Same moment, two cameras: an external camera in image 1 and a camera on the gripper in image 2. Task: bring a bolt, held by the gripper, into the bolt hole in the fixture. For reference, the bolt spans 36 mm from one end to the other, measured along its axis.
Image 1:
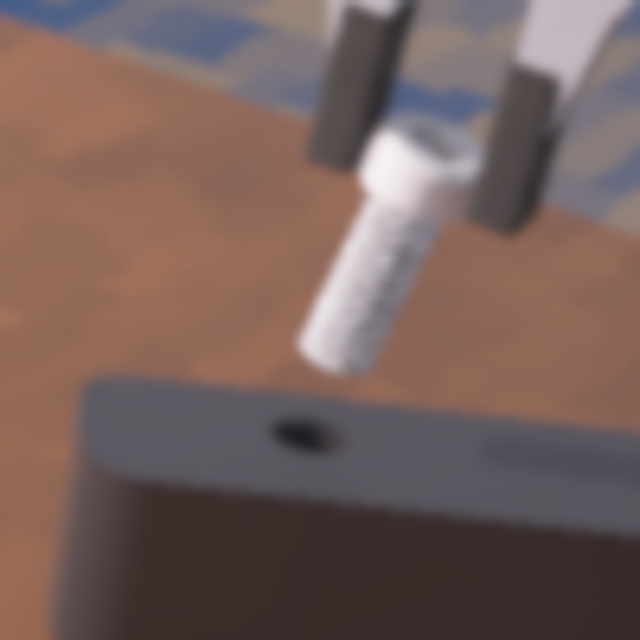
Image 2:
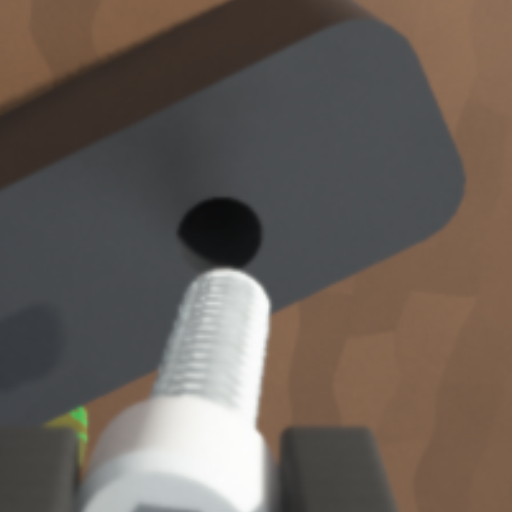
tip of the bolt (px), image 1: (336, 353)
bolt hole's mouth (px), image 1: (310, 436)
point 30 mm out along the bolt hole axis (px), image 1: (345, 235)
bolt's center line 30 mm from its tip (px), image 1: (421, 177)
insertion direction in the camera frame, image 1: [-0.10, 0.93, 0.36]
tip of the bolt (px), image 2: (226, 308)
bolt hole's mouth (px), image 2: (219, 236)
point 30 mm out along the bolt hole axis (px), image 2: (264, 392)
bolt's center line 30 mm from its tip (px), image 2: (181, 499)
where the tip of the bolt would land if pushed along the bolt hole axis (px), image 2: (212, 256)
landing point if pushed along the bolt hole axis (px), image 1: (322, 431)

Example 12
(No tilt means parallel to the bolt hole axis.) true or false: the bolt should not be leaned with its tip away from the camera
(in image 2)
true

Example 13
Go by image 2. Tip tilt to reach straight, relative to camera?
7° toward the camera.

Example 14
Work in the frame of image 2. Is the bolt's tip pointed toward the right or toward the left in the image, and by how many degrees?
Toward the right, 14°

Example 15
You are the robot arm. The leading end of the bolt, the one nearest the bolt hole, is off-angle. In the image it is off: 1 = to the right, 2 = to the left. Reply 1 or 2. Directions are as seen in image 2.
1

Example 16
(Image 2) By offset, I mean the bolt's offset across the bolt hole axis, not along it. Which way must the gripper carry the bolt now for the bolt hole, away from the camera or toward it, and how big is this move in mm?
Toward the camera, 2.4 mm.

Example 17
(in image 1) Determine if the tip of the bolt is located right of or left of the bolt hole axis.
right

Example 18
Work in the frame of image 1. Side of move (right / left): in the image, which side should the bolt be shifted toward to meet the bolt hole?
Left
